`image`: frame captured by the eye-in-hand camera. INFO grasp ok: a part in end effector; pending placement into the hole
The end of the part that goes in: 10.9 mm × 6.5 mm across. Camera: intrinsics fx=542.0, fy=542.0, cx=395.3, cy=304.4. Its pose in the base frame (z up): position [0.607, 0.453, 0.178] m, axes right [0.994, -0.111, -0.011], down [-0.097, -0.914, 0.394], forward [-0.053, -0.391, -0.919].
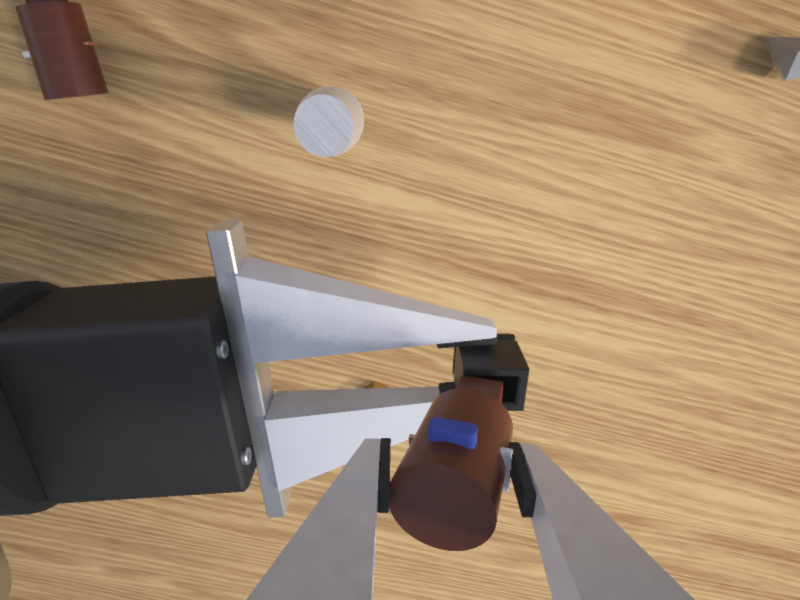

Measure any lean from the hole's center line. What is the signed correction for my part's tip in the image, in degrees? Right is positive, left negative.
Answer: -17°

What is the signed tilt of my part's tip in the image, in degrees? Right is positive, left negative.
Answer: 17°

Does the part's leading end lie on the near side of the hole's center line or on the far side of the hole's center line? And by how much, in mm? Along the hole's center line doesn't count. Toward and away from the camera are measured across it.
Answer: near side, 2.6 mm

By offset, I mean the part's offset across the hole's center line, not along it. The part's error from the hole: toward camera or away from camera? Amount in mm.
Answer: Toward camera, 2.6 mm.

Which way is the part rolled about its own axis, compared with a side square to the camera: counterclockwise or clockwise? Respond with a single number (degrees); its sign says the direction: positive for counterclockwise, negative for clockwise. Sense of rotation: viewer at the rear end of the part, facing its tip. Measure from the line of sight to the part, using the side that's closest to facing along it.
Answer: +14

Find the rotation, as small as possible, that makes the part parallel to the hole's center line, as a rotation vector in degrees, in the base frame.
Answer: [2, 18, 0]

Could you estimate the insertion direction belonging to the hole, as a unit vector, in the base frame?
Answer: [-0.01, -0.02, -1.00]
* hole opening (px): (494, 390)
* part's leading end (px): (481, 388)
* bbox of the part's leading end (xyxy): [462, 375, 502, 402]
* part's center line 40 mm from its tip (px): (446, 489)
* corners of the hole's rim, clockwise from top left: (472, 376), (519, 377), (515, 403), (469, 402)
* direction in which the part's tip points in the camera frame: [0.31, -0.36, 0.88]
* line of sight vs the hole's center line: 32°
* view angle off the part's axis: 32°
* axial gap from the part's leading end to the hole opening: 1.9 mm
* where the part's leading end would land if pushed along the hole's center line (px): (480, 385)
